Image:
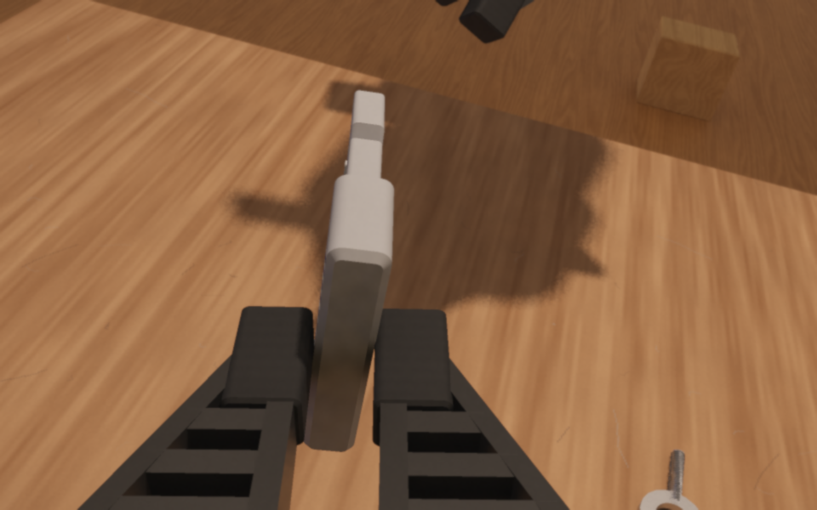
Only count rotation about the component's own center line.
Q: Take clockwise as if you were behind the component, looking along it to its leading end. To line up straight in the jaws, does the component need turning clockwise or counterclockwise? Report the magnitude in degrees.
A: Counterclockwise, 7 degrees

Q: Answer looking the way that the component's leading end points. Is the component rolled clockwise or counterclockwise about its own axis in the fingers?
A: Clockwise

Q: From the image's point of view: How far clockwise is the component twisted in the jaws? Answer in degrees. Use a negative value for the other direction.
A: 7

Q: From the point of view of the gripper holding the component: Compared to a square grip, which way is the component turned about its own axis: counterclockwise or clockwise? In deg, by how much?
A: Clockwise, 7 degrees
